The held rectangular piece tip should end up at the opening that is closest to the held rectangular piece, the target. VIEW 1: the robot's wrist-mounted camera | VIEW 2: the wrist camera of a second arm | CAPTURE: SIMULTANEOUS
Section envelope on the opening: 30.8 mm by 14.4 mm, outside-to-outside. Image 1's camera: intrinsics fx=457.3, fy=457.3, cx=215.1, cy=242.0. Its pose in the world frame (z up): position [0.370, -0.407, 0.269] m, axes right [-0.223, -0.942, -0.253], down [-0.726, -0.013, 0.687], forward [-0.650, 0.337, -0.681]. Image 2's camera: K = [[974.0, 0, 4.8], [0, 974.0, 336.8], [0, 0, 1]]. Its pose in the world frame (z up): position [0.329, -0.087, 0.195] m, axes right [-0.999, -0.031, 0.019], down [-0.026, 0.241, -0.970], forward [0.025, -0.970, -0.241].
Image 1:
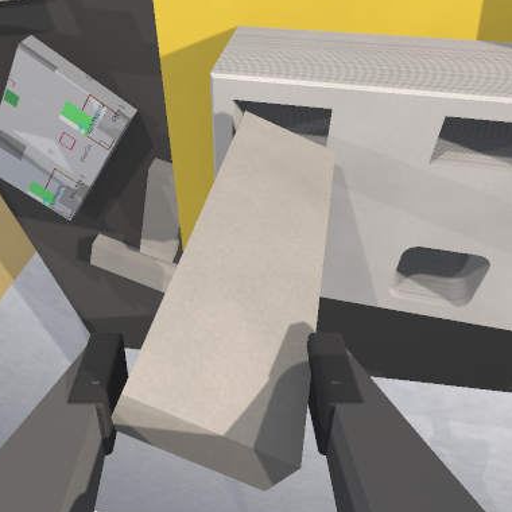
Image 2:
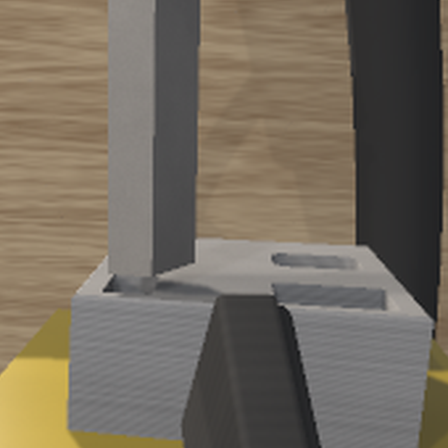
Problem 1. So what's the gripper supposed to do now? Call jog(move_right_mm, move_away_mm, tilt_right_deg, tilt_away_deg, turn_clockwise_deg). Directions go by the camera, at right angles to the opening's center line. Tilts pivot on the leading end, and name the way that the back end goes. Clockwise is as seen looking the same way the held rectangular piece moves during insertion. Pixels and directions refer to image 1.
jog(-2.6, -5.4, 0, 3, -21)

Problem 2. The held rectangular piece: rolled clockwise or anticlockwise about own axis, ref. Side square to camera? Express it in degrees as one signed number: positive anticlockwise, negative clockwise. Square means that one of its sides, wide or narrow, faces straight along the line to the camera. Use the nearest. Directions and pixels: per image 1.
-11.5

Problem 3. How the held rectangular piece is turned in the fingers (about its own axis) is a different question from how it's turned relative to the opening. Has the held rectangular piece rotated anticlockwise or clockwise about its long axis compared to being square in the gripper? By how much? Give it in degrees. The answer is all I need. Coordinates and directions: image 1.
Clockwise, 19.6 deg
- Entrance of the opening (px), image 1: (279, 125)
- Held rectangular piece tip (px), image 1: (280, 149)
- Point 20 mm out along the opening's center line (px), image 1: (268, 160)
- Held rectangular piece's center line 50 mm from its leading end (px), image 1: (251, 256)
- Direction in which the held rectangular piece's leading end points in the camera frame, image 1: [0.24, -0.66, 0.71]
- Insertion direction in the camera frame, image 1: [0.25, -0.69, 0.68]
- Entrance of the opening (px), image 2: (132, 283)
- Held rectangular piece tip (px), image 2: (152, 268)
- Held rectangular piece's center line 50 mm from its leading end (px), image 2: (154, 96)
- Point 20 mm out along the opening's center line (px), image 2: (135, 217)
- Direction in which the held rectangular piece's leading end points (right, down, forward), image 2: [0.02, 0.97, 0.22]
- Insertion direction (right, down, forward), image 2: [-0.02, 0.97, 0.24]
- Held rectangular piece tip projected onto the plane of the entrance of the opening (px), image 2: (151, 283)
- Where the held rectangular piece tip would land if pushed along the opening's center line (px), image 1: (283, 141)

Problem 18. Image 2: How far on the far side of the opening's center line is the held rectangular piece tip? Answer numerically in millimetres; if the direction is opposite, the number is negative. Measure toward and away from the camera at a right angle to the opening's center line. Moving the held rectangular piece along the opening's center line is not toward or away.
+1.1
